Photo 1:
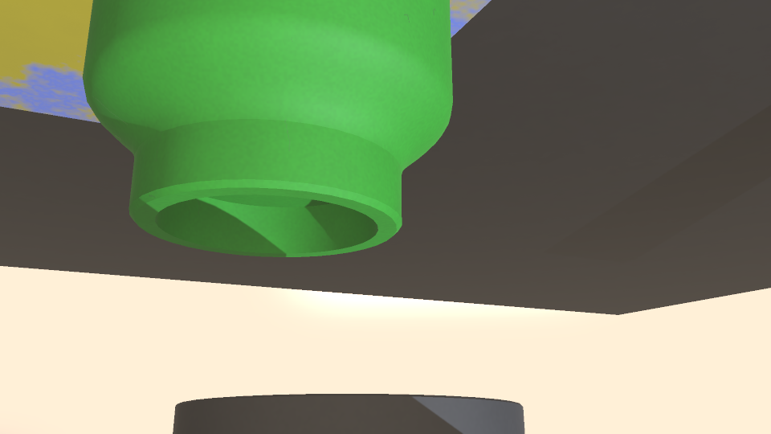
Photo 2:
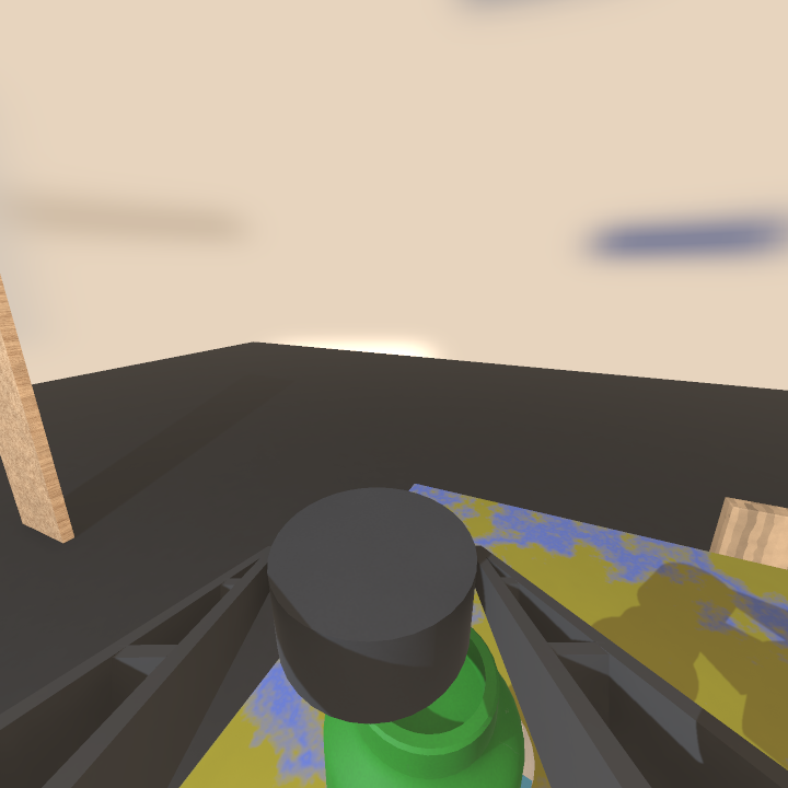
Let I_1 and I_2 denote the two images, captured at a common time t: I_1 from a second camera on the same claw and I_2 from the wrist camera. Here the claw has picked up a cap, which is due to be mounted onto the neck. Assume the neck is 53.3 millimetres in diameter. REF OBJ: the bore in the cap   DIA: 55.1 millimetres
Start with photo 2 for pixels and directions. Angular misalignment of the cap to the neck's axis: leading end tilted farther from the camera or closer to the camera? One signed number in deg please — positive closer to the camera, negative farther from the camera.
-3
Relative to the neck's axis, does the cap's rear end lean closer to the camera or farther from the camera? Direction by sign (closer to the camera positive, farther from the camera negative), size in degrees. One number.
3
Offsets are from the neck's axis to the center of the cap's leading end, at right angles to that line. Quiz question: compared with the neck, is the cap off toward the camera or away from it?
Toward it
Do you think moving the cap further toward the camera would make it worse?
Yes
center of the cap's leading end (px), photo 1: [351, 407]
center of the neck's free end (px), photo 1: [269, 228]
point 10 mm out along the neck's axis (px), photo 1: [267, 277]
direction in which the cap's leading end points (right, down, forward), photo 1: [0.00, -0.95, 0.33]
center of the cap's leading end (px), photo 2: [374, 616]
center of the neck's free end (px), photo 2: [424, 665]
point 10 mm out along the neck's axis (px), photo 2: [424, 644]
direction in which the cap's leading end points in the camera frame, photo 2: [-0.01, 0.94, 0.34]
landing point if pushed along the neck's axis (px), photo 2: [375, 697]
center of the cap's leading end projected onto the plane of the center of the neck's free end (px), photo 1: [353, 213]
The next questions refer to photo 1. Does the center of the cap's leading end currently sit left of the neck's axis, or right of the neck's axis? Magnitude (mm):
16.0 mm right
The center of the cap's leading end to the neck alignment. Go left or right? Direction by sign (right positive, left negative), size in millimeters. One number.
-16.0
